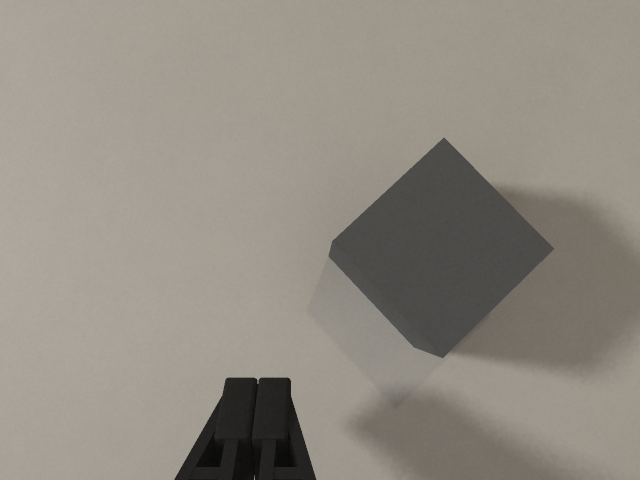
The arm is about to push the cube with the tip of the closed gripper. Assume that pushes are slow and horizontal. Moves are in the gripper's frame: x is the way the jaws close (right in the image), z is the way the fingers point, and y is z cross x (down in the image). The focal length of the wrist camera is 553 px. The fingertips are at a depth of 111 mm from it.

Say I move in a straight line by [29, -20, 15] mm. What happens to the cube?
It slides along with almost no turn.

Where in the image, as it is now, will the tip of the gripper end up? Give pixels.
[402, 275]
